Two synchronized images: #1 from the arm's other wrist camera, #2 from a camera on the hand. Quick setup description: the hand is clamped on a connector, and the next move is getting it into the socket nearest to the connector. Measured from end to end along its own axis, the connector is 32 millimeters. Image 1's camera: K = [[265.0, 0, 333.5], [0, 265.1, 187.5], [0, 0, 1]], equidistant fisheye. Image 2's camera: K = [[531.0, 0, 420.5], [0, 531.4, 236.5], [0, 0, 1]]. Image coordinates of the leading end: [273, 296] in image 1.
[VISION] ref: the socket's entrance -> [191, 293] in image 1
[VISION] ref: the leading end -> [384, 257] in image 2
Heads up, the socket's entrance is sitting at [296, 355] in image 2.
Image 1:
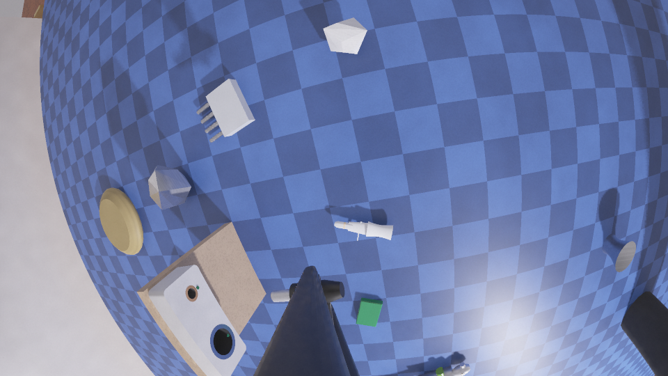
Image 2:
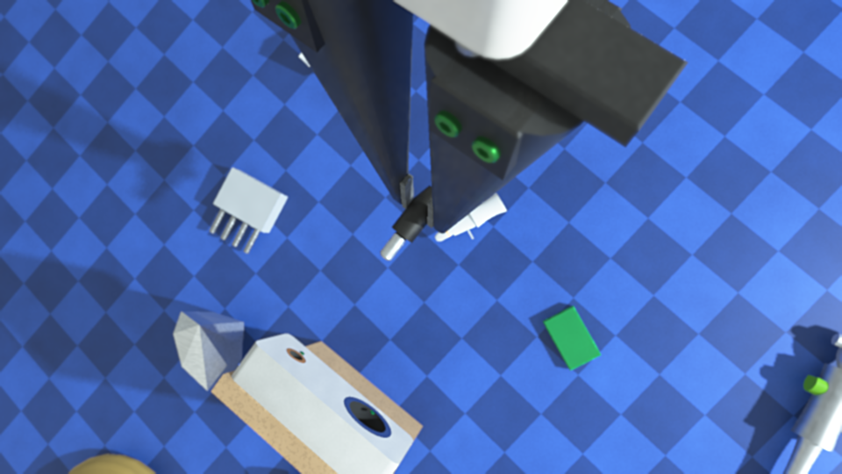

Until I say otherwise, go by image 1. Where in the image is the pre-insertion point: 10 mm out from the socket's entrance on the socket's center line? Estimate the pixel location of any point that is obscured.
[203, 292]
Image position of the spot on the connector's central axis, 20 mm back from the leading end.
[314, 292]
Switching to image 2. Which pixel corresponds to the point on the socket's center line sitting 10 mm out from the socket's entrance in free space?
[311, 335]
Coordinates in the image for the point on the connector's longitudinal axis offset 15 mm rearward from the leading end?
[408, 226]
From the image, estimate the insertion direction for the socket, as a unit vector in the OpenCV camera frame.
[-0.59, 0.80, 0.05]
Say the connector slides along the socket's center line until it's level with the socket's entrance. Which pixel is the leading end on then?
[306, 363]
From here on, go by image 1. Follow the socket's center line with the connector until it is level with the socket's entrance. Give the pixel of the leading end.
[196, 300]
